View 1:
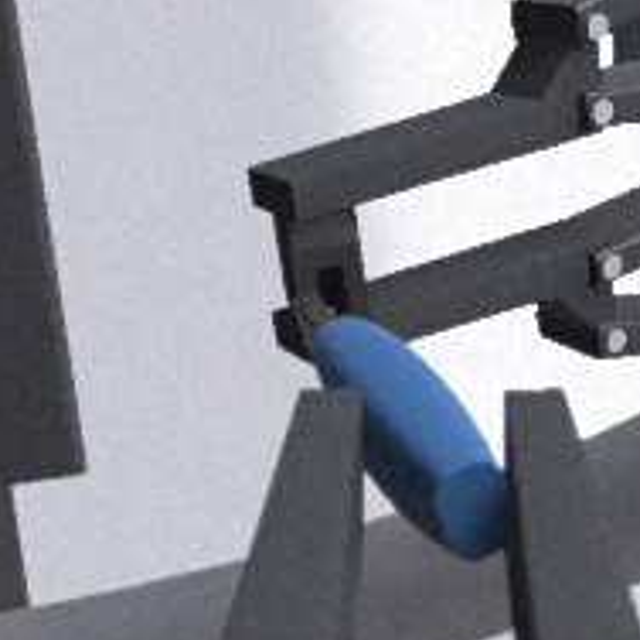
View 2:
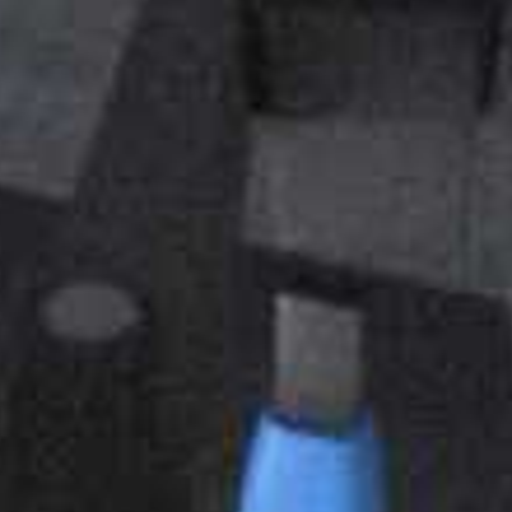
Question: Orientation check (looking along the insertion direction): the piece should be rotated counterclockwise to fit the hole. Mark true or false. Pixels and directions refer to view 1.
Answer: False

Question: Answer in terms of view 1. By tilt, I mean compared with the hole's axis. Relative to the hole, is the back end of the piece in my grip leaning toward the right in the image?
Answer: Yes

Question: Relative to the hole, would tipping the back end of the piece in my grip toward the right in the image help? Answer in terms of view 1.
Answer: No

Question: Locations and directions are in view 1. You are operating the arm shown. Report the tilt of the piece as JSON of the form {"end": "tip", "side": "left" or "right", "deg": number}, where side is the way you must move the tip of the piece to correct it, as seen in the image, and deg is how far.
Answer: {"end": "tip", "side": "right", "deg": 8.9}

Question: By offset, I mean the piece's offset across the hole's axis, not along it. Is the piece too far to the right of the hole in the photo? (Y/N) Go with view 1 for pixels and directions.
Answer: N

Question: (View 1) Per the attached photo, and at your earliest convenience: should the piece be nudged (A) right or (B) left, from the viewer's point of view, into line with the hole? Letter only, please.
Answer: A

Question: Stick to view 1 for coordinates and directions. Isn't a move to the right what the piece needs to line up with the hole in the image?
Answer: Yes

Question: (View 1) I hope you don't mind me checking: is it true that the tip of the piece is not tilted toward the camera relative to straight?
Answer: Yes

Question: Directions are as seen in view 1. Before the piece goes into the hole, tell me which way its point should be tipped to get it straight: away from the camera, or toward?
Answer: Toward

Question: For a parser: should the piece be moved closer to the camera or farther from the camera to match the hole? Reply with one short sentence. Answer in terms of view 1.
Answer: It should be moved farther from the camera.

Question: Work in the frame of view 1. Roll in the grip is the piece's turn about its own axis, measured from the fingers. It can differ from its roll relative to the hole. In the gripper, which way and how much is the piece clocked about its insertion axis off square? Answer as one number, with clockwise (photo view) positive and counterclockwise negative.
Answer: -19.2°

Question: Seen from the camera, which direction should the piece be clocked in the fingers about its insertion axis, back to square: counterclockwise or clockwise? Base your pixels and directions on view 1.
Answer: clockwise

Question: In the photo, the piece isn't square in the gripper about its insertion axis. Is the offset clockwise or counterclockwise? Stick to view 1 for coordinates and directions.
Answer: Counterclockwise
